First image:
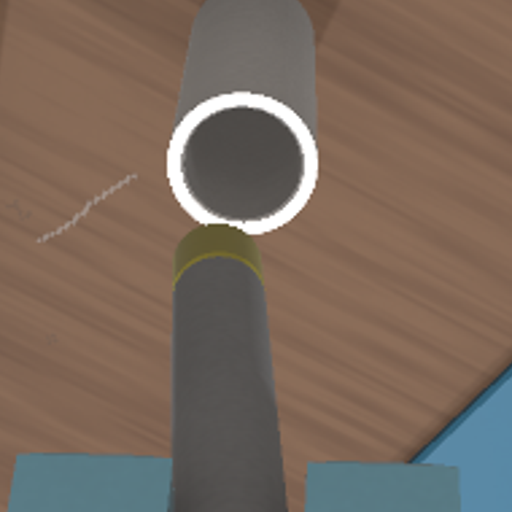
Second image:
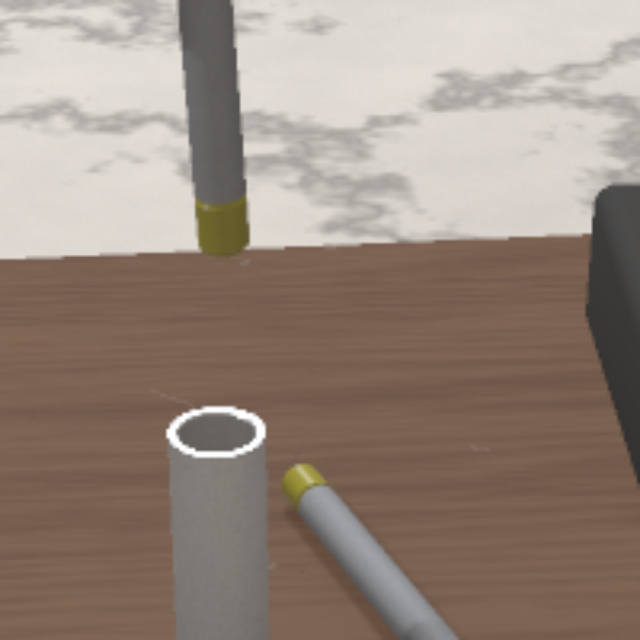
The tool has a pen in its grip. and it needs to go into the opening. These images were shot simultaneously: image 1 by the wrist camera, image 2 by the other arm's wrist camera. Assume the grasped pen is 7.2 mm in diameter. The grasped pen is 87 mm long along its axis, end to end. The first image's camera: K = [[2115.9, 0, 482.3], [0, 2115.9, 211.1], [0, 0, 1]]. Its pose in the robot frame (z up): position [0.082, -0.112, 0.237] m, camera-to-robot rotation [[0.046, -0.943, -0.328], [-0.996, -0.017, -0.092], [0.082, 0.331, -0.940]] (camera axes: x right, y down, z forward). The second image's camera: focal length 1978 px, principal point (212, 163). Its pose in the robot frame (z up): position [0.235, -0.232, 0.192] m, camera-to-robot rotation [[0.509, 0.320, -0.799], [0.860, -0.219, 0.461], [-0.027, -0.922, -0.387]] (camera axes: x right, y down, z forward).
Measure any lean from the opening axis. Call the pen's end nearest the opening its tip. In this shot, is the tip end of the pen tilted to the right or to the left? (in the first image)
It's tilted to the left.
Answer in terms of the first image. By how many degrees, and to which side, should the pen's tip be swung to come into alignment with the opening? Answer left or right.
3 degrees, right
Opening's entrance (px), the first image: (242, 164)
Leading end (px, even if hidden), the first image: (217, 260)
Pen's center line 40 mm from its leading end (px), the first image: (227, 481)
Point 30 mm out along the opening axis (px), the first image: (233, 278)
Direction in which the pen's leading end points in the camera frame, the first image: [-0.13, -0.33, 0.93]
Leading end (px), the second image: (224, 249)
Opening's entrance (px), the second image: (216, 431)
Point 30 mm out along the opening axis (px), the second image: (210, 244)
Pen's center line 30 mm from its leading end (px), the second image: (208, 47)
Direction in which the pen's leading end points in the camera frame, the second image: [0.07, 0.91, 0.41]
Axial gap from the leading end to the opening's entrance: 29 mm
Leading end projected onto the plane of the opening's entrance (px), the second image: (229, 433)
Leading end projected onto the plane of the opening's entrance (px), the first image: (228, 150)
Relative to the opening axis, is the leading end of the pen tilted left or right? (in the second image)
Right
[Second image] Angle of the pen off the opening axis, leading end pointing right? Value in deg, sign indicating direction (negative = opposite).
+3
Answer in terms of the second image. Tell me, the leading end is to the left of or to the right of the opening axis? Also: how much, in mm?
Right, 2 mm
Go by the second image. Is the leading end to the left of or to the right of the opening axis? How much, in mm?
Right, 2 mm
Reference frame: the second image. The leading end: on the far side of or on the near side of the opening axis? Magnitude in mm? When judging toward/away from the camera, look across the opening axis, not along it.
0 mm
